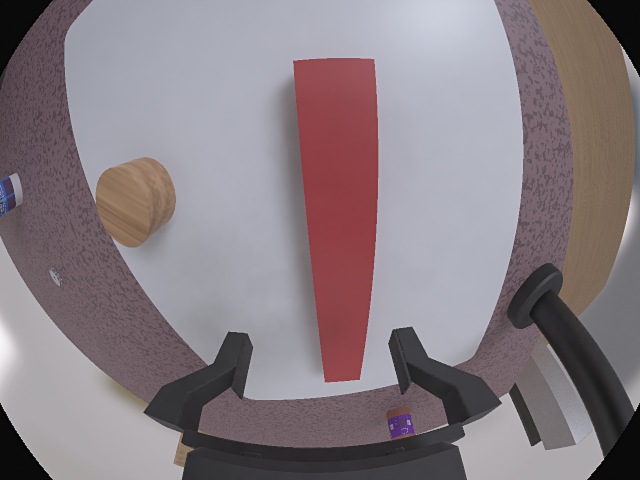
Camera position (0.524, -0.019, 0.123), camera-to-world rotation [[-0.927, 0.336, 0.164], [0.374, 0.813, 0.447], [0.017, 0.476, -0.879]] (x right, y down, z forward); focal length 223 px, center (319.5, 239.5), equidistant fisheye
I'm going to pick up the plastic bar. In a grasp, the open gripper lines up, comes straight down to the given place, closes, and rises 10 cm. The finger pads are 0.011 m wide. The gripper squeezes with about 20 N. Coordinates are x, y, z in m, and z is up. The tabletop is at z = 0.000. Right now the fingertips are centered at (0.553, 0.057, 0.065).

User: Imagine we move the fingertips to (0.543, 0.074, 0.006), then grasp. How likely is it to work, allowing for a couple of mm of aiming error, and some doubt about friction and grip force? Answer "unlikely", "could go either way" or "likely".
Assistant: likely

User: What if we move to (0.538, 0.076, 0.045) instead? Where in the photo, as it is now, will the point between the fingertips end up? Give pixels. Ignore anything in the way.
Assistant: (358, 324)

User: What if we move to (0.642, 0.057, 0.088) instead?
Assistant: (171, 392)

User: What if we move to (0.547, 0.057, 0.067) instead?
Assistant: (333, 342)
